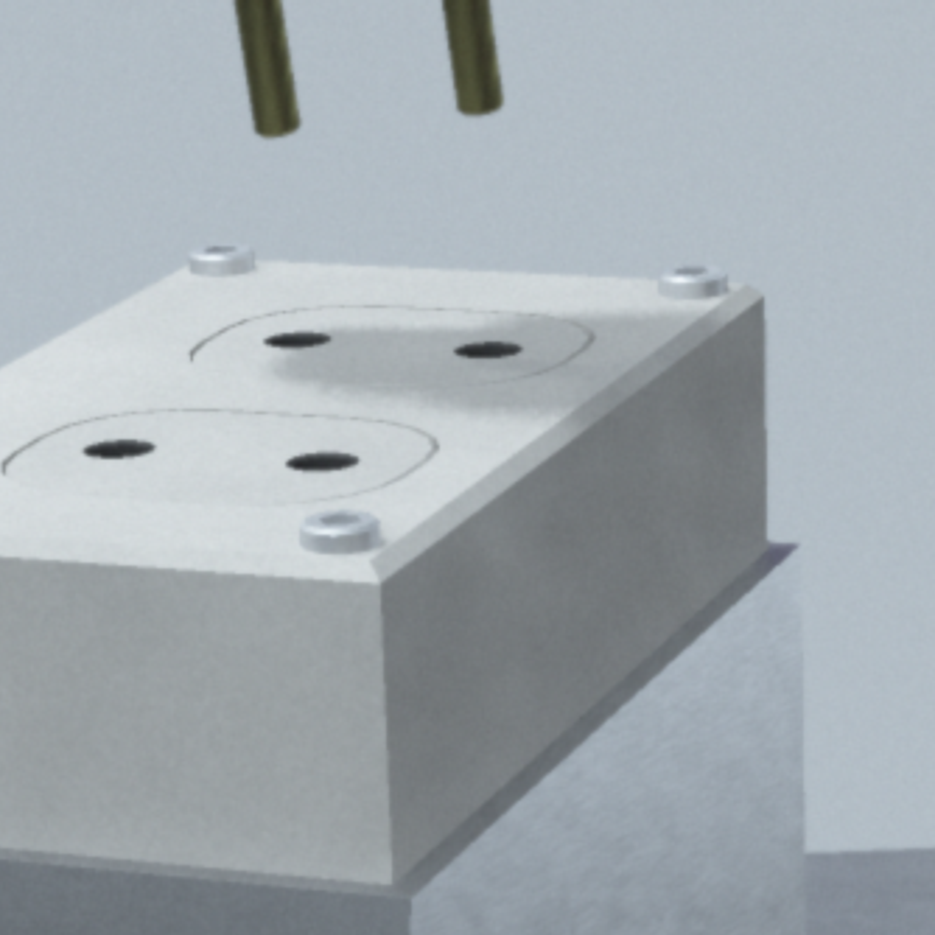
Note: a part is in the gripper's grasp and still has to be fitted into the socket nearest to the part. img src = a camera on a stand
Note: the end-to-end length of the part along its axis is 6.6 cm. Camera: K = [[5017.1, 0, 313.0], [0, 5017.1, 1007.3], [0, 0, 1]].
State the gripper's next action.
Tilt the part's back end 6.2° right, pivoting on its leading end. Roll it 11.0° clockwise, as seen from its back end. Then push it straight in.
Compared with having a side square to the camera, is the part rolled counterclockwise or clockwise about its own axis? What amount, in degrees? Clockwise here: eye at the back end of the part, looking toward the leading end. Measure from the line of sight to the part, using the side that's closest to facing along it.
Clockwise, 12.4°
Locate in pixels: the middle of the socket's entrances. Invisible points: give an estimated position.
[392, 345]
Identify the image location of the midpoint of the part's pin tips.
[379, 122]
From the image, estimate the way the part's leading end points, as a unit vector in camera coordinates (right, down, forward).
[0.15, 0.91, 0.38]
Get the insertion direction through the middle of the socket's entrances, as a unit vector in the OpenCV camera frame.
[0.04, 0.93, 0.36]
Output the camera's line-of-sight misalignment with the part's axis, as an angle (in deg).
77.3°
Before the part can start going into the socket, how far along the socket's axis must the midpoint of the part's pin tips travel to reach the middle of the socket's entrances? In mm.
20.7 mm
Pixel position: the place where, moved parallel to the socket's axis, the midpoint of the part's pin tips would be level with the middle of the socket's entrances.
[388, 344]
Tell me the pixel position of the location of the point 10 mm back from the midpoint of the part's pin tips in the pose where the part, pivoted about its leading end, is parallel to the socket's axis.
[375, 12]
